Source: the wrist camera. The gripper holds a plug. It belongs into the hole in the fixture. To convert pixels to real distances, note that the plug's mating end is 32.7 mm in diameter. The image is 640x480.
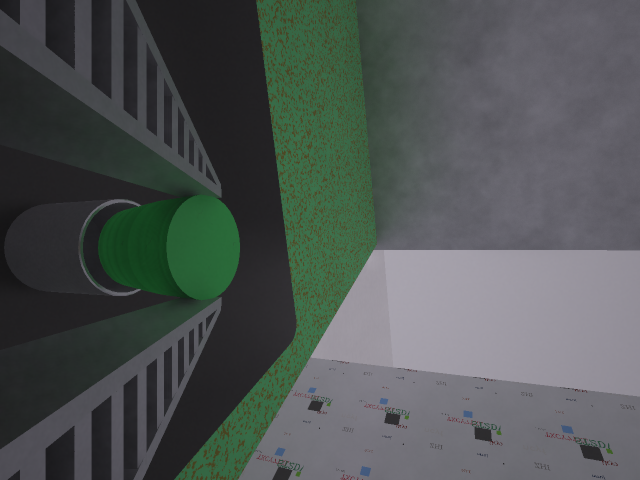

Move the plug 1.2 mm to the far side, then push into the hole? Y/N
No. That move goes the wrong way. Swing the plug's back end 2° to the far side, pivoting on its leading end. Move the plug 1.2 mm to the near side. Then guide it straight in.

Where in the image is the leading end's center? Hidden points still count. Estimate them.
(135, 247)

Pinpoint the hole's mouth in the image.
(126, 247)

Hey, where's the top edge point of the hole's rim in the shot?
(126, 202)

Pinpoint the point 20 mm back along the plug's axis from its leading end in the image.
(176, 247)

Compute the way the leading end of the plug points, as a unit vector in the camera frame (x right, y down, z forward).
[-0.92, 0.00, 0.40]

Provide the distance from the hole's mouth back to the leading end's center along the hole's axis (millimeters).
2.9

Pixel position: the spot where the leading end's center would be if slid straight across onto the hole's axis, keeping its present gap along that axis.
(132, 247)

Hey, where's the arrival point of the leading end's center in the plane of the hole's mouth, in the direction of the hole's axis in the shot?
(129, 247)

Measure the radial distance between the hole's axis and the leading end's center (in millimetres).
1.2
